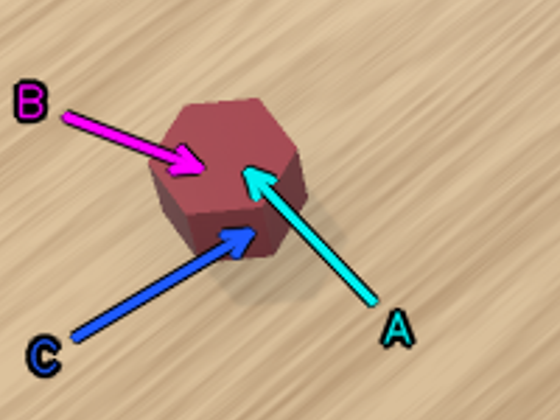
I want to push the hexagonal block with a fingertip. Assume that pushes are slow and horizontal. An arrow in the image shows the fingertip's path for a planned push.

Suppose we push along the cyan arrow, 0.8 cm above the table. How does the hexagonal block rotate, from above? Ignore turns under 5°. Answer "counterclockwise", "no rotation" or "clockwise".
counterclockwise
